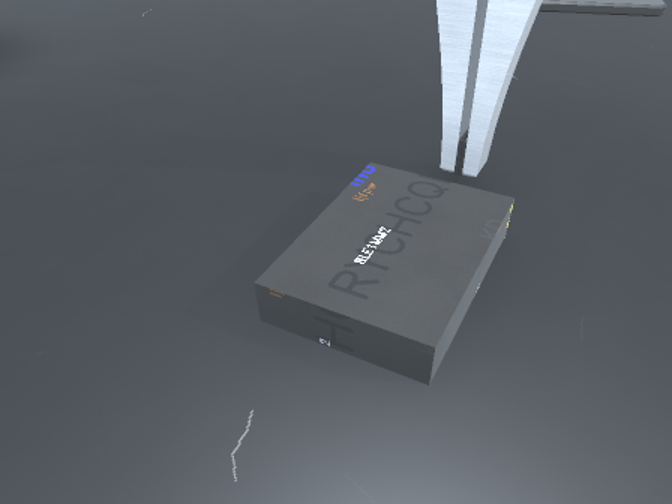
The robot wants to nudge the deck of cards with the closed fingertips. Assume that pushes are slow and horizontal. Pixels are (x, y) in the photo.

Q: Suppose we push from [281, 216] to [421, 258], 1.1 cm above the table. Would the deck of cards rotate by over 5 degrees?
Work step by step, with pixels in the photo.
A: In the photo, it goes mostly right.
The center of mass is at [395, 255].
The push's line passes through the center of mass.
Pushing right, through the center of mass, slides it with almost no turn.
Answer: No.
